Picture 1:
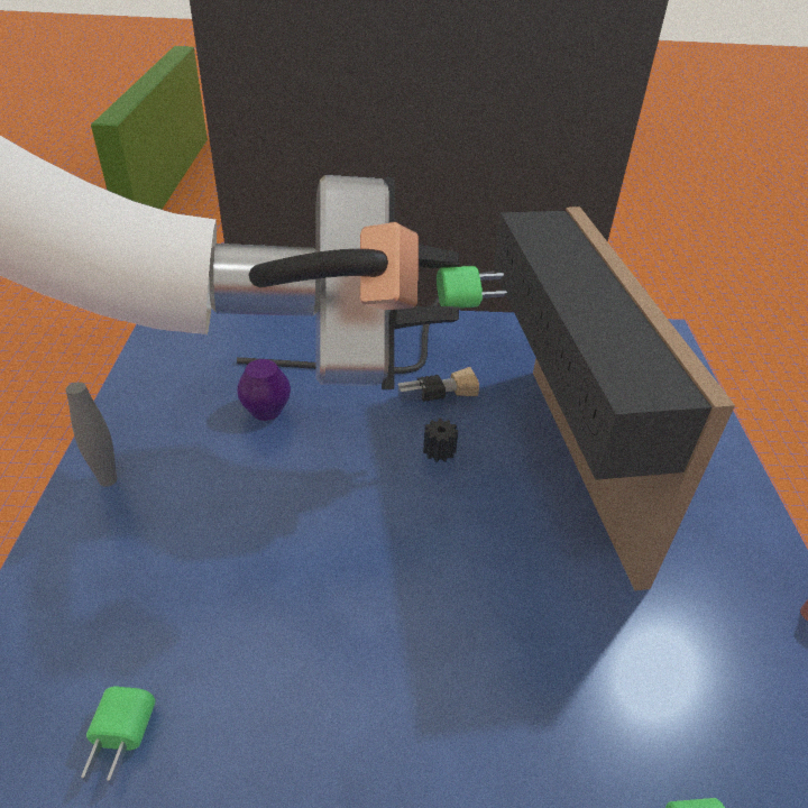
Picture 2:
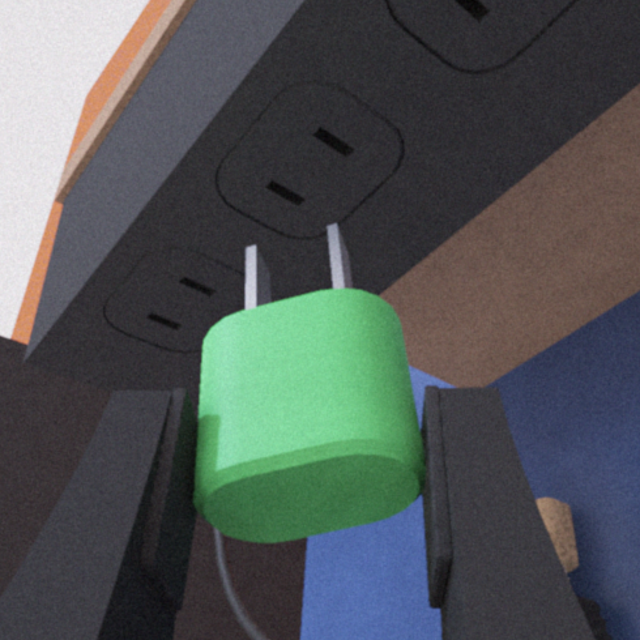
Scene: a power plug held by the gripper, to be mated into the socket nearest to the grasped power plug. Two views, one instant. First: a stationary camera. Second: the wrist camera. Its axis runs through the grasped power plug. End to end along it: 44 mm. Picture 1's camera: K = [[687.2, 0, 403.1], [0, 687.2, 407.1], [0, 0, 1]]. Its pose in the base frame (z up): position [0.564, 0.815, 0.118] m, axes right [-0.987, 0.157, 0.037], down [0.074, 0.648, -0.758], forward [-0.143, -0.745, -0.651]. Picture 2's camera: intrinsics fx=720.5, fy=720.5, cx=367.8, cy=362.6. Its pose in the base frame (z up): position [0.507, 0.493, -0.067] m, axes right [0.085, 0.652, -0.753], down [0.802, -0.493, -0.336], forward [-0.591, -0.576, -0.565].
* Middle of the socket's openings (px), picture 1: (526, 286)
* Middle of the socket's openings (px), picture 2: (309, 168)
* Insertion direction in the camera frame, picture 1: [0.99, -0.07, 0.13]
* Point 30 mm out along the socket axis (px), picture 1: (481, 288)

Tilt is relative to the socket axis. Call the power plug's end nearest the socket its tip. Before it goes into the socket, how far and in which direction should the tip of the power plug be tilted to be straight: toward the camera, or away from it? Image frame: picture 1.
5° toward the camera

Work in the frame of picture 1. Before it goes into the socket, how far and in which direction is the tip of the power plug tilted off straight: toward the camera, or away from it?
5° away from the camera

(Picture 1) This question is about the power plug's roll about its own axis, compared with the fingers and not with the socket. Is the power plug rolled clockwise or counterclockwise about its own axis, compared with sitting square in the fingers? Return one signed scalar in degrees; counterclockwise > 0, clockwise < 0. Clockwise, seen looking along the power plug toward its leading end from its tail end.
14

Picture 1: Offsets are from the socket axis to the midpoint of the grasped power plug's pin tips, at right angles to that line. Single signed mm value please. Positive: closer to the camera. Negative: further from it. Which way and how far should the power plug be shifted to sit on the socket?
4.2

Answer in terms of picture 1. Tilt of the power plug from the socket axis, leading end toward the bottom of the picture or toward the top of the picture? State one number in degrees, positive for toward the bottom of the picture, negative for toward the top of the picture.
-1
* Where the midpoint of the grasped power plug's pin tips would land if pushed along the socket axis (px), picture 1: (524, 284)

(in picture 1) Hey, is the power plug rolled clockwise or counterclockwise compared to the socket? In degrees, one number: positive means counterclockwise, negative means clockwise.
-35
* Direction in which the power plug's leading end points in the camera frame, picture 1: [0.97, -0.09, 0.21]
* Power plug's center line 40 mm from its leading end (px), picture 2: (310, 474)
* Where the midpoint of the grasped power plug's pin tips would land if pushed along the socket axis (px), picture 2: (296, 188)

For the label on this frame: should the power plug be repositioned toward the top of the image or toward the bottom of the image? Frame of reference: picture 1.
Bottom

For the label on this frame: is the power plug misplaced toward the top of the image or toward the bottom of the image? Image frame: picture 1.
Top
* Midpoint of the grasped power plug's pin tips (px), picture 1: (503, 285)
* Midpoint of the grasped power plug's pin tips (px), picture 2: (297, 249)
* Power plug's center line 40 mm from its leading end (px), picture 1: (446, 288)

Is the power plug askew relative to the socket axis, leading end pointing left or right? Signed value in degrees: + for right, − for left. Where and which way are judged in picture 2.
-1

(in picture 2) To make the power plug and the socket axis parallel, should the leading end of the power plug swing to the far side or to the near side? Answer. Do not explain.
Near side

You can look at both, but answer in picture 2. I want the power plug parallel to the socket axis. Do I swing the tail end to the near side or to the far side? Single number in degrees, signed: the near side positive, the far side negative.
-4
